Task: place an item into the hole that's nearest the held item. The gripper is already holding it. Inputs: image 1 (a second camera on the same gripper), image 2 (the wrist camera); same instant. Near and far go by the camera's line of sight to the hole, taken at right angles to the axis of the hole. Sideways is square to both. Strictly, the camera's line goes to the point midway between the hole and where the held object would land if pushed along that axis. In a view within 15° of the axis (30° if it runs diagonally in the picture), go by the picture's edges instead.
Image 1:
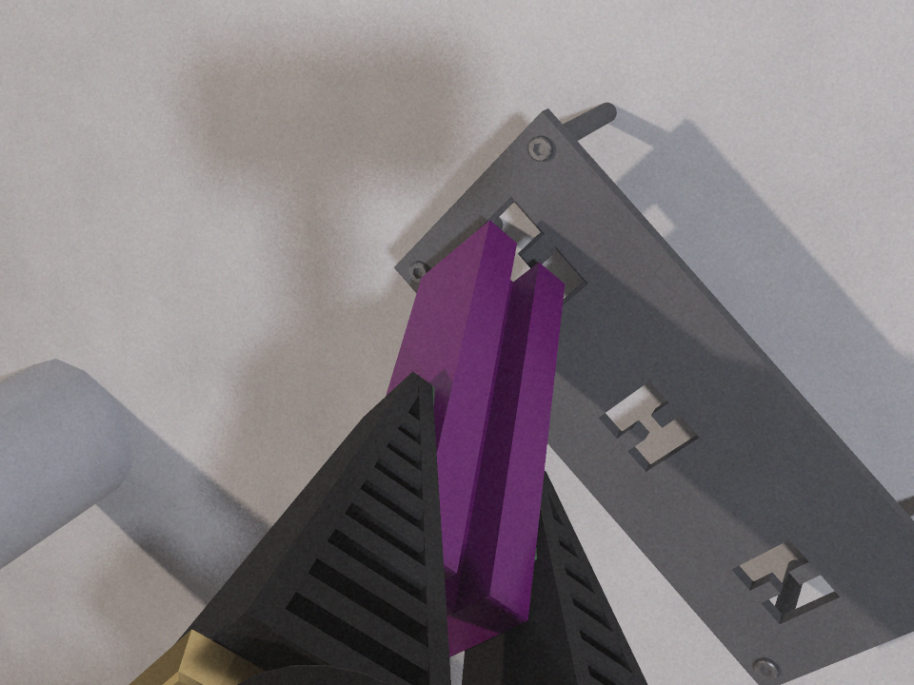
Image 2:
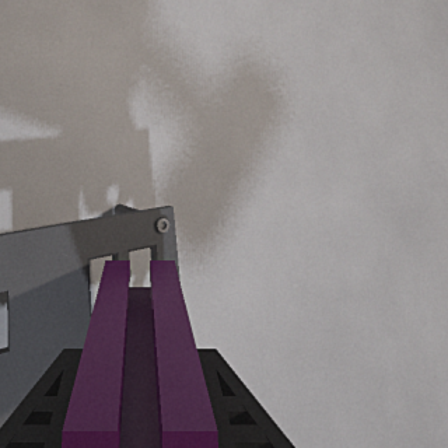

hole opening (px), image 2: (125, 292)
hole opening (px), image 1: (512, 273)
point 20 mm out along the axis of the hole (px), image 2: (150, 311)

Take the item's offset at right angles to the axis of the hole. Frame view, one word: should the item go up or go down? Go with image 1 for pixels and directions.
down

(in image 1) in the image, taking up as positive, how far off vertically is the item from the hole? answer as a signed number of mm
+1.6 mm
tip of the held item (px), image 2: (139, 298)
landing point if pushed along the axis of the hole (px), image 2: (129, 290)
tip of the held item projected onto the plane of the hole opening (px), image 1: (508, 268)

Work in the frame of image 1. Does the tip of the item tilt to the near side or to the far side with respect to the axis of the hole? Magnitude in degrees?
2 deg to the far side

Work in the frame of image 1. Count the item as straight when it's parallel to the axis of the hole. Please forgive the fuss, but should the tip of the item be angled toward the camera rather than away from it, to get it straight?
Yes

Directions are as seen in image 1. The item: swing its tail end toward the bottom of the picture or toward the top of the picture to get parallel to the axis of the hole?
up

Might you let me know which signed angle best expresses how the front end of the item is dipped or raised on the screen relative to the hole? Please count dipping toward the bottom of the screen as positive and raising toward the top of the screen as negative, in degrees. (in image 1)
-24°
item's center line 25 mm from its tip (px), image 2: (139, 332)
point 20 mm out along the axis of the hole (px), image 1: (474, 303)
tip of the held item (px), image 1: (492, 280)
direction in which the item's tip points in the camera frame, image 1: [0.16, -0.65, 0.75]

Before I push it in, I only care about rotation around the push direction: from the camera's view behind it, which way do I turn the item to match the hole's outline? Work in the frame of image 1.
Counterclockwise

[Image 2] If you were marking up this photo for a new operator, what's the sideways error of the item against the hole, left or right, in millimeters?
Right, 1.6 mm

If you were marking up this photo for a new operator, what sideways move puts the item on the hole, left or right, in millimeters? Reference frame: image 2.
Left, 1.6 mm
